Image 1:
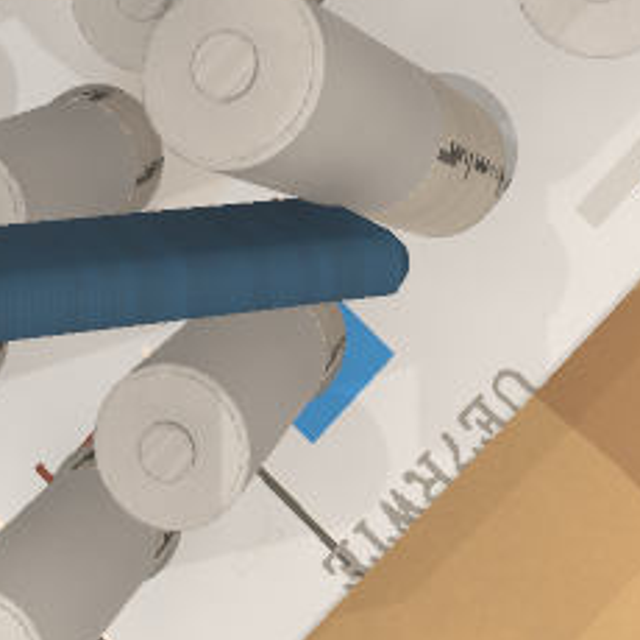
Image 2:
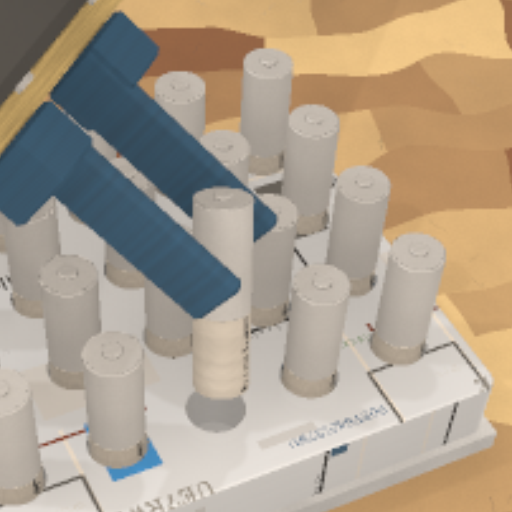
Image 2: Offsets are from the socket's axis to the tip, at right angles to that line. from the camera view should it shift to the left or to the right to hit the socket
to the left
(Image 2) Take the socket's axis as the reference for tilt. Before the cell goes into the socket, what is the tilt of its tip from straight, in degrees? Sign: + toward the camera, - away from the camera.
+19°
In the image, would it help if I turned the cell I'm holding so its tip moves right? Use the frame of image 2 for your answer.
No
